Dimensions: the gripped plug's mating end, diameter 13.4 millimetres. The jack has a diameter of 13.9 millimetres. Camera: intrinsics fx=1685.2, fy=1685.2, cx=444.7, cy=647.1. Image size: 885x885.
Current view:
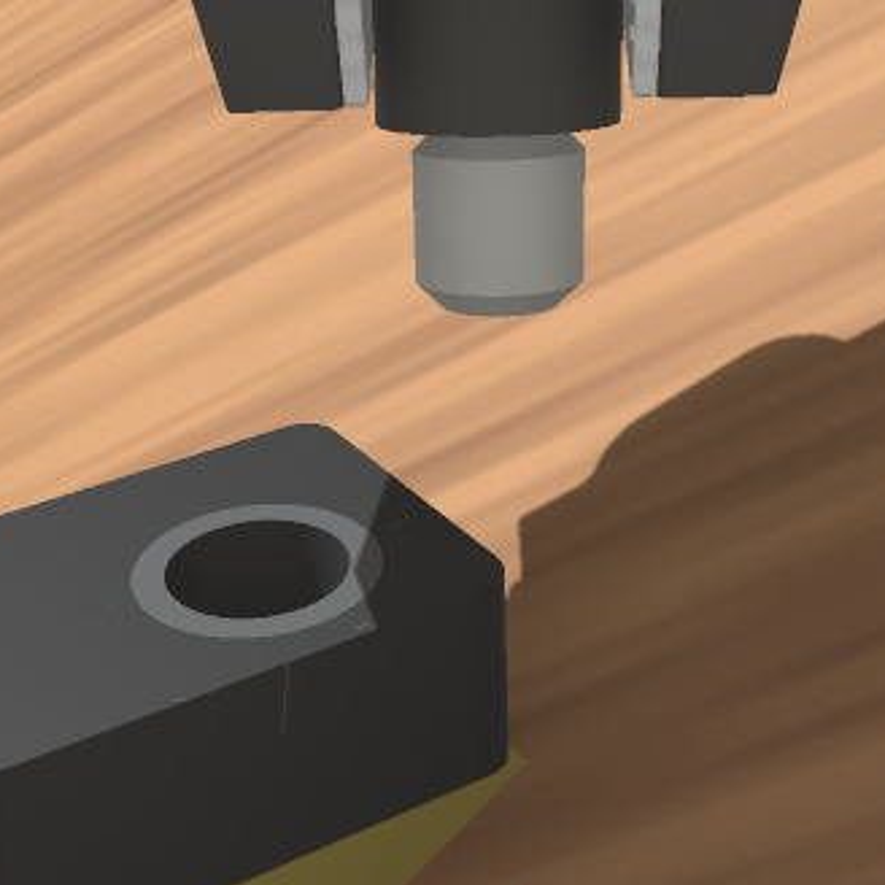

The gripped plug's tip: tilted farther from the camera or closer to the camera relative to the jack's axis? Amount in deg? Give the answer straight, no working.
Closer, 11°
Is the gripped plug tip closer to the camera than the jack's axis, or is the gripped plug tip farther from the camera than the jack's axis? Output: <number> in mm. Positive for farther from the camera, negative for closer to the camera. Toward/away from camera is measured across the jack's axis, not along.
+18.4
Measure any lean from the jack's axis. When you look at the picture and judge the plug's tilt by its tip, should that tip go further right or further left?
The tip should go further right.
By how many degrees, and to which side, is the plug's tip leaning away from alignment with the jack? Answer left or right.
2 degrees, left
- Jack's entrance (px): (257, 567)
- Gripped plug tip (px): (499, 303)
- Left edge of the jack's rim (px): (164, 573)
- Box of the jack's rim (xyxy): [164, 520, 349, 619]
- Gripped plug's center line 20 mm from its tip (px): (497, 38)
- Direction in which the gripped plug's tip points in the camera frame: [0.02, 0.92, 0.40]
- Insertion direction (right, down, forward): [0.04, 0.82, 0.57]
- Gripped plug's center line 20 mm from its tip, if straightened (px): (494, 48)
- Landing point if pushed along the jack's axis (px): (502, 436)
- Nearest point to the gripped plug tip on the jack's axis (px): (240, 425)
